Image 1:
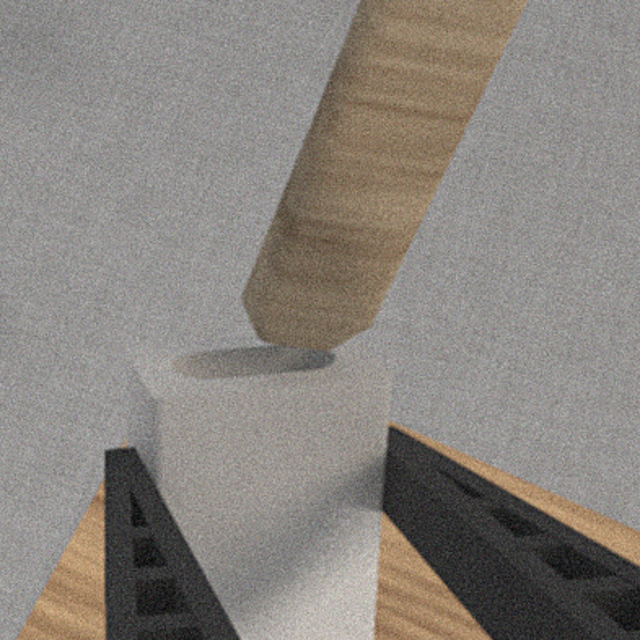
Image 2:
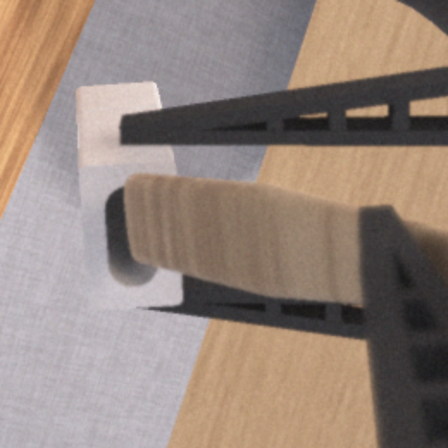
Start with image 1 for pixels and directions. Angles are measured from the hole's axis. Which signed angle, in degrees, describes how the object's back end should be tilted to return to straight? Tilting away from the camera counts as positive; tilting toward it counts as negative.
+12.3°

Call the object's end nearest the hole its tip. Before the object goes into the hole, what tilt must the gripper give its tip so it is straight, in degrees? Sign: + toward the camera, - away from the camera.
+12.3°

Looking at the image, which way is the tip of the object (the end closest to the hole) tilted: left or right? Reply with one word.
left

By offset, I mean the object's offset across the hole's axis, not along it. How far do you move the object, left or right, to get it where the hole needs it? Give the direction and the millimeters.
4.4 mm left
